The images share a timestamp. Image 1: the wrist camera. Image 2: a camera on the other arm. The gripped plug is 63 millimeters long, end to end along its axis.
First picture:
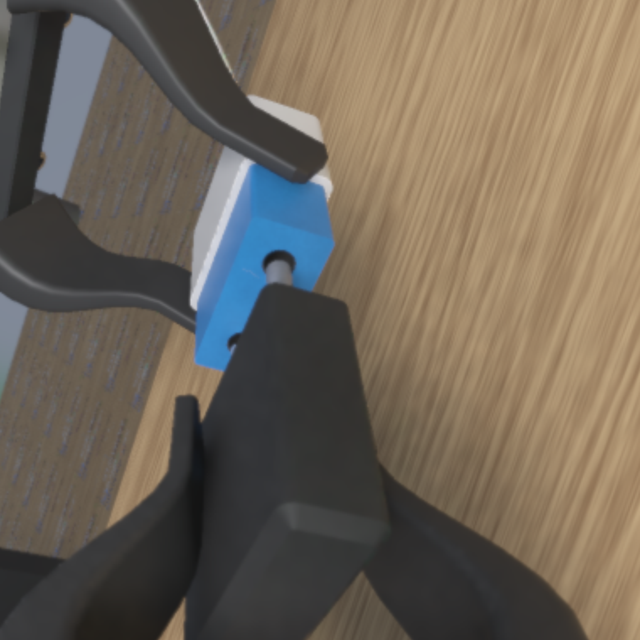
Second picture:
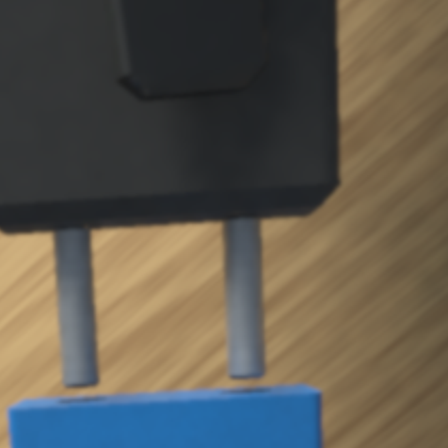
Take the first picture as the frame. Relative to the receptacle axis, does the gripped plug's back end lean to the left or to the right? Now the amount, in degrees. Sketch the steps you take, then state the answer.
Tip at [259, 311]
50 mm back along its center line: [271, 533]
If it were straight, that would be at [269, 533]
The difference has a component of 2.0 px to the right
At about 7.35 px/mm, that's 2.0 / 7.35 = 0.3 mm
Its back end leans asin(0.3 / 50) = 0° that way
So: 0°

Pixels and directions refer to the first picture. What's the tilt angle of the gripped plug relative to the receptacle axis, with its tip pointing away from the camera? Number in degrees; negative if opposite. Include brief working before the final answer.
If it were straight, the gripped plug would be seen about 37° from end-on
It's seen about 37° from end-on
Its back end leans 37 - 37 = 0°
So: 0

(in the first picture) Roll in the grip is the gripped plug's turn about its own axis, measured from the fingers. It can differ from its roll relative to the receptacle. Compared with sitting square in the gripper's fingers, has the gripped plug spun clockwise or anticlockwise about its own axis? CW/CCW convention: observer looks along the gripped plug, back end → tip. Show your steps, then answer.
Across its tip, its midline runs from [248, 308] to [270, 314]
Square in the fingers, that would run from [247, 312] to [270, 310]
So it's rolled about 23° clockwise
So: Clockwise

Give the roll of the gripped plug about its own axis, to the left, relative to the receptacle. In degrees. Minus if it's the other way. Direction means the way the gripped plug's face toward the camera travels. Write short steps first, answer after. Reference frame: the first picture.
Across its tip, its midline runs from [248, 308] to [270, 314]
Matched to the receptacle, that would run from [248, 308] to [270, 314]
So it's rolled about 0°
So: 0
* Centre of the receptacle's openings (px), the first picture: [259, 306]
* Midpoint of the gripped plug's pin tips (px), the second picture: [163, 383]
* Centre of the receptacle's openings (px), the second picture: [163, 395]
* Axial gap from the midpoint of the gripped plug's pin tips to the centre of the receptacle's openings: 1.5 mm
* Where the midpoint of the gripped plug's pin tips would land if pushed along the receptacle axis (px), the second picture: [164, 395]
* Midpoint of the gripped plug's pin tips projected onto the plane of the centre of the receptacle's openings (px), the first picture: [259, 306]
